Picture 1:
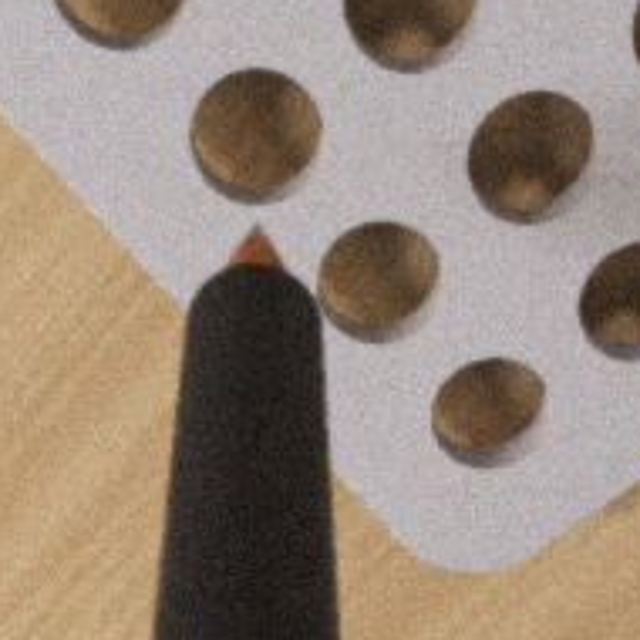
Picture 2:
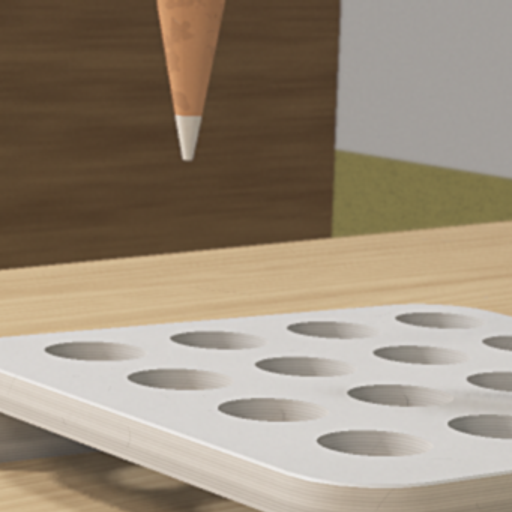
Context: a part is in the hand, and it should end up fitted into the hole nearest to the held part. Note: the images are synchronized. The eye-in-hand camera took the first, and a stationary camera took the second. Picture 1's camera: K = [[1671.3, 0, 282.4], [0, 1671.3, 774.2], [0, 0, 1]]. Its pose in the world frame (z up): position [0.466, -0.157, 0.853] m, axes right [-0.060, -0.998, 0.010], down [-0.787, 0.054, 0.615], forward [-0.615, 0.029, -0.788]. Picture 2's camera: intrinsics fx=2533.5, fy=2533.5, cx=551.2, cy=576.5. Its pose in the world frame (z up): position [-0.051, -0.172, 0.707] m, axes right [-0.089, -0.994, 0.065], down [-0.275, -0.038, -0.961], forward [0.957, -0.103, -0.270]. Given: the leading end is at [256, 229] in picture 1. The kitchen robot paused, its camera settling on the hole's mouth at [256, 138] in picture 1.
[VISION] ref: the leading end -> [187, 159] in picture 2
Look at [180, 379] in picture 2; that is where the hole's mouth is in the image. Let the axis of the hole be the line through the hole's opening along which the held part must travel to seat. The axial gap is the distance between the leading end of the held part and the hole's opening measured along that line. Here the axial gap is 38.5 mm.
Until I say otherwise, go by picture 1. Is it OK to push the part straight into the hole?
Yes. It's lined up and straight, so guide it straight in.
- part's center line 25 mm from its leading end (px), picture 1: [254, 310]
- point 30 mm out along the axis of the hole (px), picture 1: [256, 214]
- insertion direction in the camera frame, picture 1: [-0.01, -0.62, 0.79]
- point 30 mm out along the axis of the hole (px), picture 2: [185, 209]
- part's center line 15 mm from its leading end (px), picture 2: [189, 71]
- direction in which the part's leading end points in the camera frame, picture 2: [-0.06, 0.96, 0.27]
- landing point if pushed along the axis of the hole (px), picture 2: [182, 377]
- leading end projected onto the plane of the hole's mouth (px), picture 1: [257, 129]
